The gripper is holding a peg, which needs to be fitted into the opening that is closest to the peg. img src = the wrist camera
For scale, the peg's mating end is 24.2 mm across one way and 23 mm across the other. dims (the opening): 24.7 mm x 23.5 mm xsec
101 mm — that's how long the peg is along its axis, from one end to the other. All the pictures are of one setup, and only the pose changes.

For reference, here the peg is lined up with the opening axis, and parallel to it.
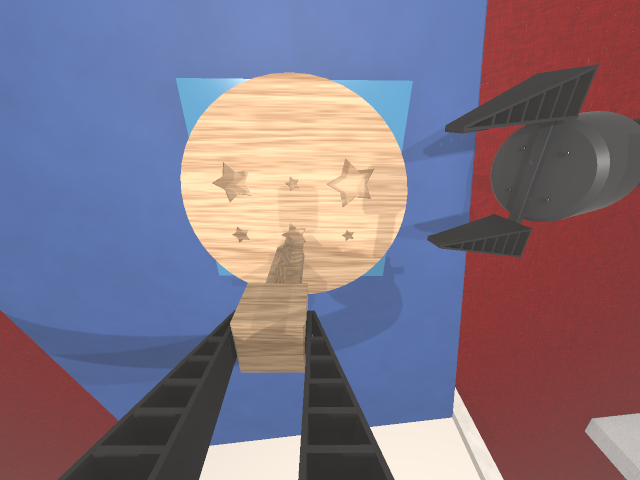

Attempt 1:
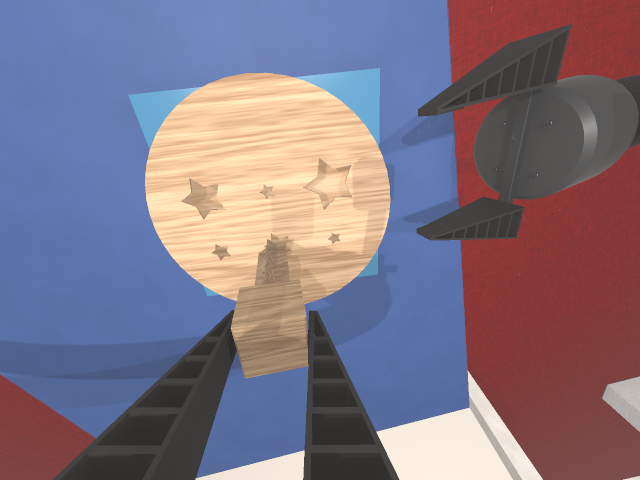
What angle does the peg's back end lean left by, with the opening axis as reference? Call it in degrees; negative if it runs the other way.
-6

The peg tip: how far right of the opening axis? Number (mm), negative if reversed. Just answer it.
-2.4

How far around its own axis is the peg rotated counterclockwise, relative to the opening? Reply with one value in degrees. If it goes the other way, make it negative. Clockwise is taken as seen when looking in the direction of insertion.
-3

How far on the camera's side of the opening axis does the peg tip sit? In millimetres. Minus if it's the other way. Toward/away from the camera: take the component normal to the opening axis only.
-0.9

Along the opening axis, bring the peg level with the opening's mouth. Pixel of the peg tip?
(275, 245)

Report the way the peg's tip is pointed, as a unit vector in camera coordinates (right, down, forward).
[-0.18, -0.41, 0.90]

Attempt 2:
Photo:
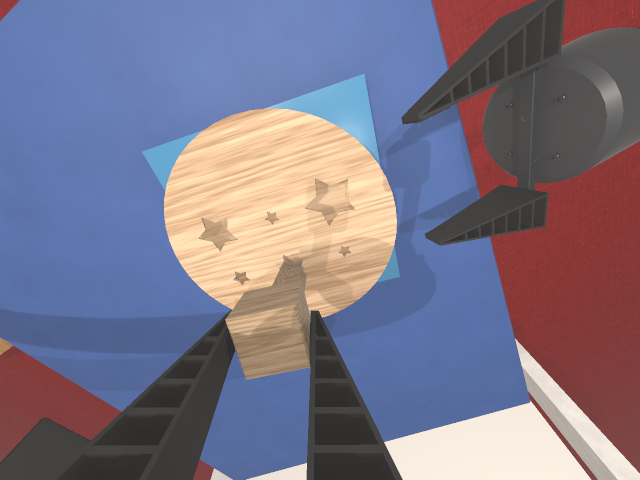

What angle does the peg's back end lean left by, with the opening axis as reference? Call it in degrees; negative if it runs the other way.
3

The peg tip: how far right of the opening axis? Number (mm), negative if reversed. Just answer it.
2.4

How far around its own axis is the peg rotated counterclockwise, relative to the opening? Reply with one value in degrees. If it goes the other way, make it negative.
-4

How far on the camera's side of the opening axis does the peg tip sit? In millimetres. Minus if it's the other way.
2.7

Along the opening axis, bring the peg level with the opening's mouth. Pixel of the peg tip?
(294, 262)

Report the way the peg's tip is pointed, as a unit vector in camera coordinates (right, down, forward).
[0.00, -0.22, 0.98]
